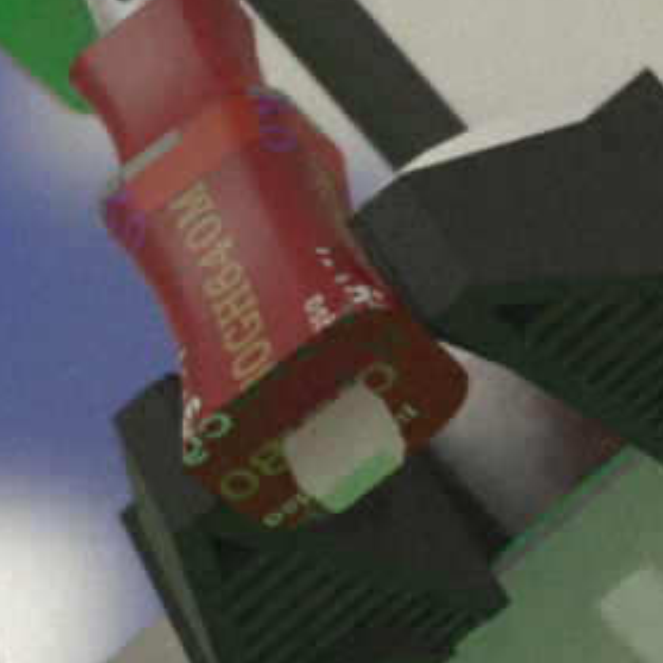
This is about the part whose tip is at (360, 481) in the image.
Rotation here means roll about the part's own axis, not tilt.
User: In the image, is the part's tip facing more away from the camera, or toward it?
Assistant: toward
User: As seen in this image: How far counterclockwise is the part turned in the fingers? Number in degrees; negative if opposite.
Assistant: -5
